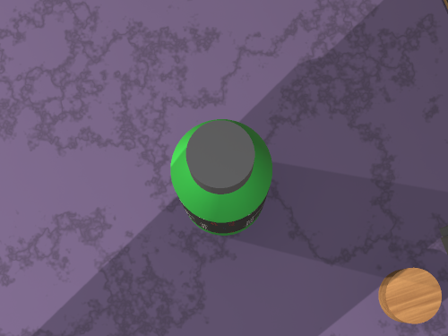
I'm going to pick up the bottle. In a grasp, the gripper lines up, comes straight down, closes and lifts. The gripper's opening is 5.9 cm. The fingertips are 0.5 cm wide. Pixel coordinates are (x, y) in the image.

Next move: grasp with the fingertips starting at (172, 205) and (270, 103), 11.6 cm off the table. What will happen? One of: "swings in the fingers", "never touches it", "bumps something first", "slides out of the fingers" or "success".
success
